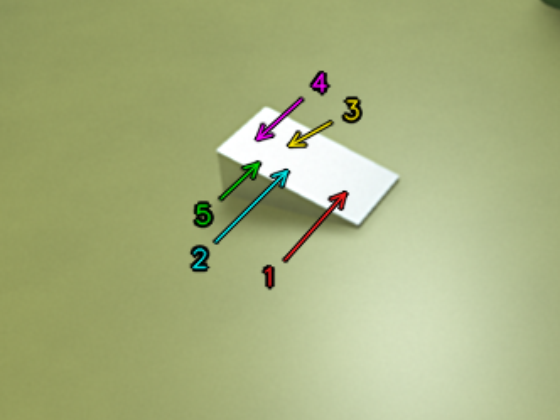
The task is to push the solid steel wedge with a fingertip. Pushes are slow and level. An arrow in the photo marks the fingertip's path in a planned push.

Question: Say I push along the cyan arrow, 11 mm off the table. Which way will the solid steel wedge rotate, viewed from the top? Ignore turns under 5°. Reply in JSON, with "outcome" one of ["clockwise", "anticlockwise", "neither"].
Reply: {"outcome": "neither"}
